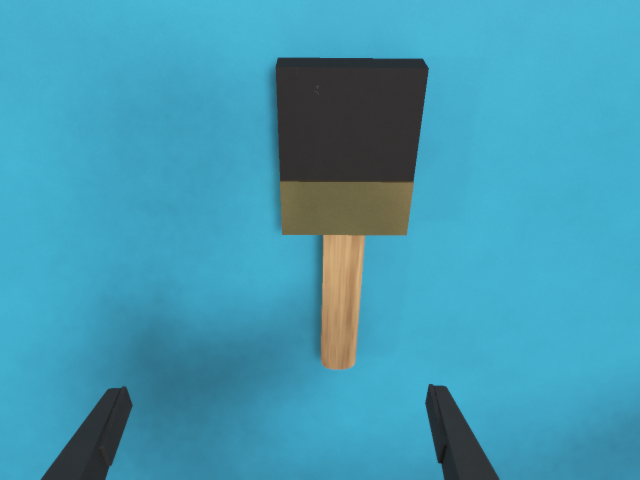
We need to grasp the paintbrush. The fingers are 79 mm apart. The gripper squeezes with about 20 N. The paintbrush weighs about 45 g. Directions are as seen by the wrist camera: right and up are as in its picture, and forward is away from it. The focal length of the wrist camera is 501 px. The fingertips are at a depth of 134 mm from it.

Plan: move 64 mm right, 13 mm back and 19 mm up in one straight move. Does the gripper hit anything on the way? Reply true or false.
false

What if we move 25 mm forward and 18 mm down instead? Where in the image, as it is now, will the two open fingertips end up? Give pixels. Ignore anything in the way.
(160, 428) and (409, 427)

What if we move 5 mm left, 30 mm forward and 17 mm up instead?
(149, 315) and (392, 313)

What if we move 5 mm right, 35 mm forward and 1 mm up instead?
(183, 360) and (419, 358)

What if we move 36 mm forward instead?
(169, 362) and (403, 360)

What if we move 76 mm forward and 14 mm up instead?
(198, 305) and (388, 303)

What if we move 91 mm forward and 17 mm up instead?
(206, 295) and (382, 294)
